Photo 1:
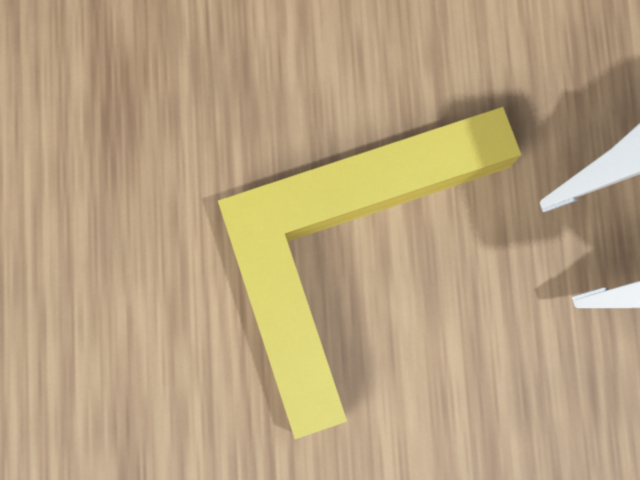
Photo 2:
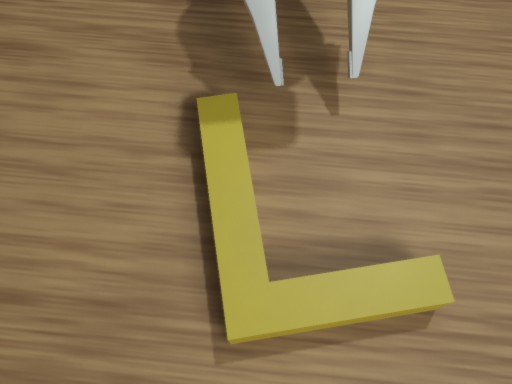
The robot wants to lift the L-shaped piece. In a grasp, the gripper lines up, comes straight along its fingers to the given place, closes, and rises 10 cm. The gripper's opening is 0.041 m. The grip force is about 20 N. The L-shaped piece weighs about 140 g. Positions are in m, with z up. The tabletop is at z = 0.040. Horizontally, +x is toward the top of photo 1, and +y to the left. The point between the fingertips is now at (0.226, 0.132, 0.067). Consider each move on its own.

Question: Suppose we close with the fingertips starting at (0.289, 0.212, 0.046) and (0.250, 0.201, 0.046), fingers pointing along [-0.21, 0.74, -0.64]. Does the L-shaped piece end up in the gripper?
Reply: Yes

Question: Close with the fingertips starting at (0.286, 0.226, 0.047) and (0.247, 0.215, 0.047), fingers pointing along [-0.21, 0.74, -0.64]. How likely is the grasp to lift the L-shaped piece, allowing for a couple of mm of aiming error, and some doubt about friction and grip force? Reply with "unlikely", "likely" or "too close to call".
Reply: likely

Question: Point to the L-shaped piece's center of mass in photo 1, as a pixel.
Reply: (338, 241)
